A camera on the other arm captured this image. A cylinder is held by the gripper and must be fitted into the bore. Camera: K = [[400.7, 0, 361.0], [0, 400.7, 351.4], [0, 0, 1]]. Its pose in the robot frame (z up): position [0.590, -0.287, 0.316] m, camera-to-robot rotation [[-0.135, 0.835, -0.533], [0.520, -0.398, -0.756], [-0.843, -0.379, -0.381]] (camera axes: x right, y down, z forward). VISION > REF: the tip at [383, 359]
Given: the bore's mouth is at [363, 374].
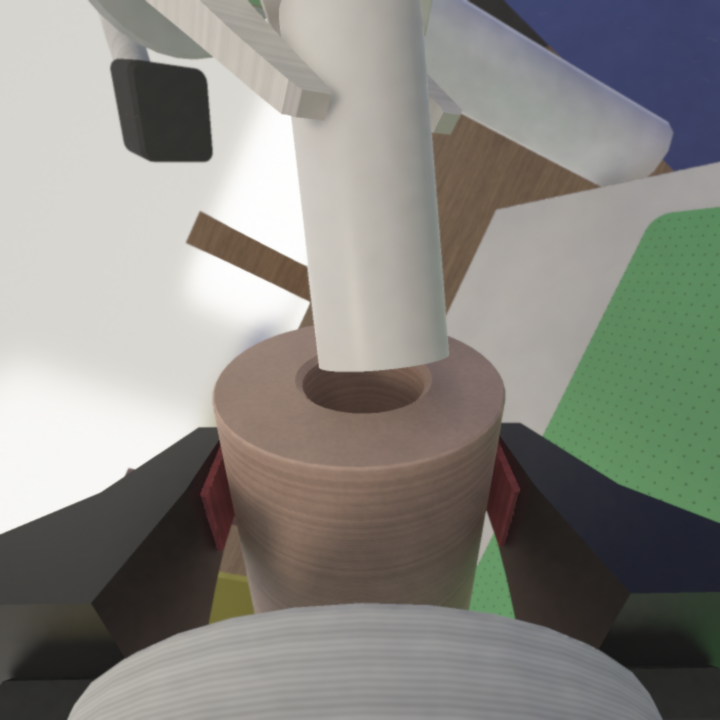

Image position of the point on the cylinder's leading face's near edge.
[382, 369]

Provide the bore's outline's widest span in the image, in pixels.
123

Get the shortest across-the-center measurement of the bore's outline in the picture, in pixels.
60

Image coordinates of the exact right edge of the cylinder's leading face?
[447, 353]

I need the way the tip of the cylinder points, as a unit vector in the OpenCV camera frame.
[0.10, 0.99, 0.11]

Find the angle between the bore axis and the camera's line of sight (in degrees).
61

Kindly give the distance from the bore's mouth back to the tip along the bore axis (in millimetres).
5.5

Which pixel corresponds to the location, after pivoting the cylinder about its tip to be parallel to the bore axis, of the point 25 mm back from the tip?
[385, 216]

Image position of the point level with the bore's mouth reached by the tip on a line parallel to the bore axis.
[383, 385]

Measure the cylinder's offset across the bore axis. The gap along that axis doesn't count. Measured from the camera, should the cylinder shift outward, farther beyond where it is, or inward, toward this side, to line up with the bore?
Outward

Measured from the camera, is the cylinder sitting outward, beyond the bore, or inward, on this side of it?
Inward

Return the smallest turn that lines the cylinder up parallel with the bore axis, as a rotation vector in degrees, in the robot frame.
[-7, 7, -17]

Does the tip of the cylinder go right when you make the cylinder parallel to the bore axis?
no

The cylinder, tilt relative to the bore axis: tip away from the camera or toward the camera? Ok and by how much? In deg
19° toward

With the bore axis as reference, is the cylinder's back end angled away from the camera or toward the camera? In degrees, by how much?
19° away

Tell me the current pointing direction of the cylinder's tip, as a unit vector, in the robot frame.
[0.75, -0.42, -0.50]

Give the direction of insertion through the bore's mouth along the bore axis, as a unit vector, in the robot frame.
[0.52, -0.68, -0.51]
